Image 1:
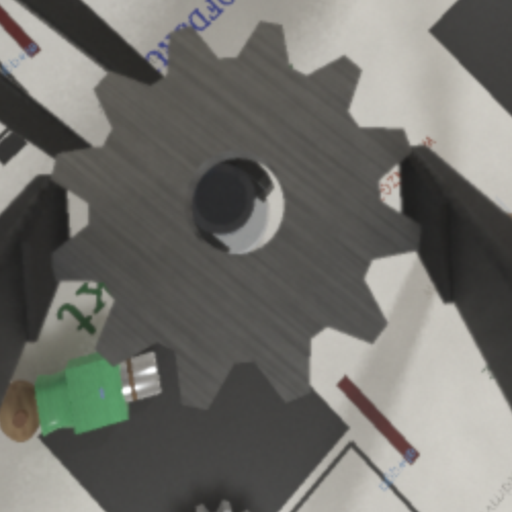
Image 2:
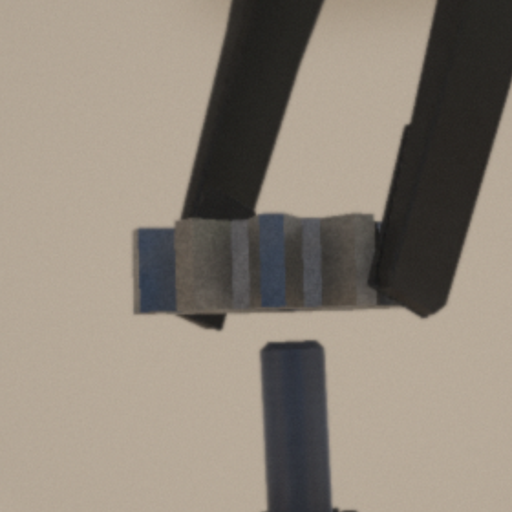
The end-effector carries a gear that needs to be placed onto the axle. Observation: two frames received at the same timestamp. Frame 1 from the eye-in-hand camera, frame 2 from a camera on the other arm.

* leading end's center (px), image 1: x=237, y=205
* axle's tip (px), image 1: x=221, y=198
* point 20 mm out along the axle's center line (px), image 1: x=218, y=190
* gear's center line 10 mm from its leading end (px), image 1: x=235, y=202
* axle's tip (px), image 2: x=291, y=341
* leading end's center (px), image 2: x=286, y=310
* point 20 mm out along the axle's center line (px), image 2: x=284, y=189
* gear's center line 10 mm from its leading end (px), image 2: x=284, y=235
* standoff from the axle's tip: 4.2 mm
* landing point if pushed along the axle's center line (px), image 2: x=288, y=341
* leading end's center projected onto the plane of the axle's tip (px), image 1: x=237, y=206

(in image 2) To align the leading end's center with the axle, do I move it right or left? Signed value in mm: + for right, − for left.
0.5

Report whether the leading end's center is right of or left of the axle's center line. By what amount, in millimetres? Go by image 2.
0.5 mm left

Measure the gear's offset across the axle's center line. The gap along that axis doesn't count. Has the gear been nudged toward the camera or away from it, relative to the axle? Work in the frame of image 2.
Away from it

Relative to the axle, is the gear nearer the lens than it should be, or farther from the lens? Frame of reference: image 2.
Farther

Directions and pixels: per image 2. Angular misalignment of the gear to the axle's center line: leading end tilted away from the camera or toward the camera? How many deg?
1.1° away
